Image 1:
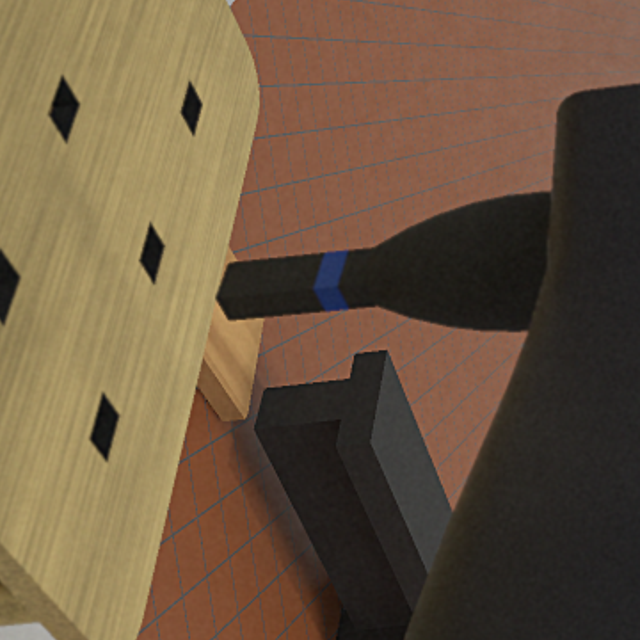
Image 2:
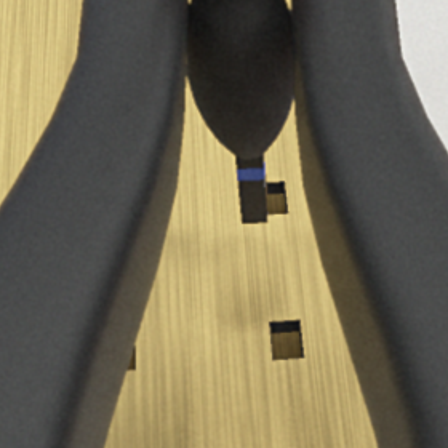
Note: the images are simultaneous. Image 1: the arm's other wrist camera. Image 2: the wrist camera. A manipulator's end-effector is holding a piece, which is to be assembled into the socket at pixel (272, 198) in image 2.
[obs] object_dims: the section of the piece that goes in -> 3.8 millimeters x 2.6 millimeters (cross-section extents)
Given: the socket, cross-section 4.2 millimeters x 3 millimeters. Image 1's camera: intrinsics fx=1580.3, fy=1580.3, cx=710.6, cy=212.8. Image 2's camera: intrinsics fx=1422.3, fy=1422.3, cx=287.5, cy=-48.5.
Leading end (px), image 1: (227, 291)
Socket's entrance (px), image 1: (152, 253)
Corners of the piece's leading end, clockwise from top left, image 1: (227, 262), (240, 285), (227, 321), (214, 298)
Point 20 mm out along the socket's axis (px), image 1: (389, 224)
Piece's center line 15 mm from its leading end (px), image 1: (411, 273)
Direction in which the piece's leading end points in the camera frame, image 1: [-0.98, 0.10, 0.17]
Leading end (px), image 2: (254, 207)
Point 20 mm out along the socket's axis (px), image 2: (274, 74)
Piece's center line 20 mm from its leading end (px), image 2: (244, 88)
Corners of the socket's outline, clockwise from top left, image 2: (256, 183), (284, 181), (287, 213), (259, 215)
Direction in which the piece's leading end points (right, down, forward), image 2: [0.03, 0.67, 0.74]
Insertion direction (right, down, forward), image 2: [-0.02, 0.73, 0.69]
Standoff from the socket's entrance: 8.7 mm
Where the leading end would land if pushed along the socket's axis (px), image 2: (254, 258)
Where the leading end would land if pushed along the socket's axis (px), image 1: (119, 304)

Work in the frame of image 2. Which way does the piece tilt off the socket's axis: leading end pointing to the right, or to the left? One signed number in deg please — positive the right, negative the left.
3

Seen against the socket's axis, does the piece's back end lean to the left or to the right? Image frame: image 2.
Left

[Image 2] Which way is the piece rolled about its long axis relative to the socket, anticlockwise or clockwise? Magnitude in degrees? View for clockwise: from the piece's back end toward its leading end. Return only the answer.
4° clockwise

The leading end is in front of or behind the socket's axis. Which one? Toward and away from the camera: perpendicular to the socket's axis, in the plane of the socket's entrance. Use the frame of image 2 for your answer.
In front

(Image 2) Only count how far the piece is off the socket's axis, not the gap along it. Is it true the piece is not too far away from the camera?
Yes

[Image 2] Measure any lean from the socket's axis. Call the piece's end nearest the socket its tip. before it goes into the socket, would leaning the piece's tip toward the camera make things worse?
no

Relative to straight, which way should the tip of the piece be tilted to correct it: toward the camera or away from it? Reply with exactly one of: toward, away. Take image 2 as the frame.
toward

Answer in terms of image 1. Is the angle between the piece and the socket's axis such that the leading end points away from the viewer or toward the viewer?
Away

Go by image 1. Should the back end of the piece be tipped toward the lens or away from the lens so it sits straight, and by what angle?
Away from the lens, 5°

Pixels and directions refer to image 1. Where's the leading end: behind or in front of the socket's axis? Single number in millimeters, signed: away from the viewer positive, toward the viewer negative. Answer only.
-7.0

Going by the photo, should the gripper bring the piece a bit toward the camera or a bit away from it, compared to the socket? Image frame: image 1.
A bit away from the camera, 7.0 mm.

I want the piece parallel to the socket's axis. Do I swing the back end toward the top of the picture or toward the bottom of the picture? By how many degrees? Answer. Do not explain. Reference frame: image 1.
1° up
